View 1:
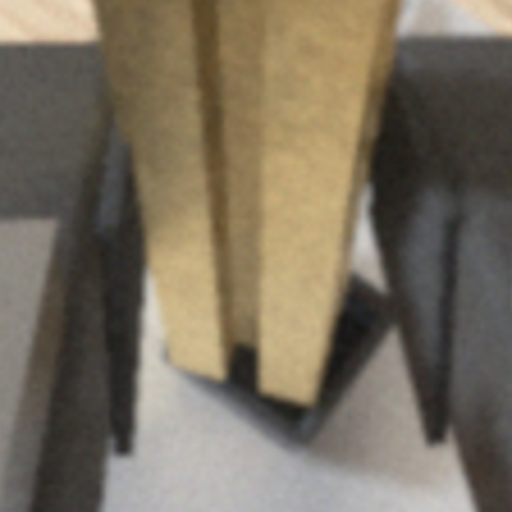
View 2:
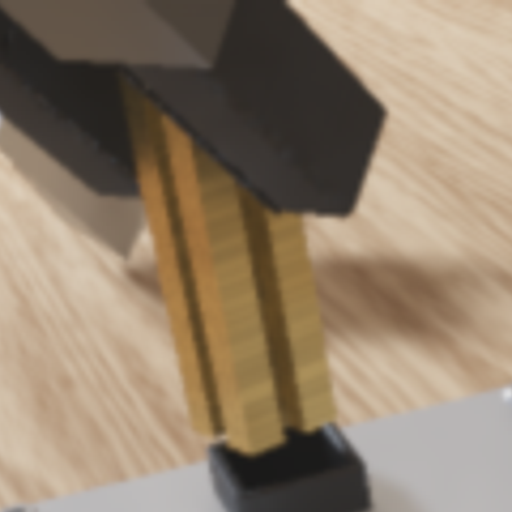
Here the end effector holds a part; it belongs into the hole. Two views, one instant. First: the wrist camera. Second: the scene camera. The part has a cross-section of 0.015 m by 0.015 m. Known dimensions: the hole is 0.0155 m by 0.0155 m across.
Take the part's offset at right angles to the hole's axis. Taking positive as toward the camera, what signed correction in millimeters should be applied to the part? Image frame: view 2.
+1.7 mm

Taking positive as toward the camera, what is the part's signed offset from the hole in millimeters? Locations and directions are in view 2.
-1.7 mm

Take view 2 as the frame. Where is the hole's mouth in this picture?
(284, 454)

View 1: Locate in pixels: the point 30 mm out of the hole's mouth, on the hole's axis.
(314, 247)

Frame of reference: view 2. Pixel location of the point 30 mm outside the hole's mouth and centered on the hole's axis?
(249, 248)

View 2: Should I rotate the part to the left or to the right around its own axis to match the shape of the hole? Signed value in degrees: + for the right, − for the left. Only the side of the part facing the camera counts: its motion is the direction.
-20

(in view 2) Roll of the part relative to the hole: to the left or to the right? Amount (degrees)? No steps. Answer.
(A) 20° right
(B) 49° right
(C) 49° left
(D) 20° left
A

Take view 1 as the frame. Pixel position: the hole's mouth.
(283, 325)

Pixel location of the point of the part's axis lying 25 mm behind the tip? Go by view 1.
(263, 236)

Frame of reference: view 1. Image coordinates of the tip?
(261, 317)

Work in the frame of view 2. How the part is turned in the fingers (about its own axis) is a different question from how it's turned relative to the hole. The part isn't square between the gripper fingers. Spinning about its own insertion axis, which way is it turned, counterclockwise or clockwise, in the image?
clockwise

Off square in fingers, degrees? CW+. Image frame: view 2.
+18°

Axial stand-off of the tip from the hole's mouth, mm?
4.1 mm

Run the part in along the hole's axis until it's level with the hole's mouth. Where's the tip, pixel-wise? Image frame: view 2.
(269, 451)

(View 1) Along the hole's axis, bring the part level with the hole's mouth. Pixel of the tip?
(259, 325)

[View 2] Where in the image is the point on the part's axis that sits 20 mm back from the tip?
(237, 284)

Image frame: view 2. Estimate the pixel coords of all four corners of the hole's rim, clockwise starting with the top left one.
(218, 445), (321, 420), (352, 463), (246, 490)

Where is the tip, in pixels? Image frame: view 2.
(264, 424)

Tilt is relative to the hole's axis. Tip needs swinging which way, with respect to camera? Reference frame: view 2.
Away from the camera.

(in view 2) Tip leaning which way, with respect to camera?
Toward the camera.
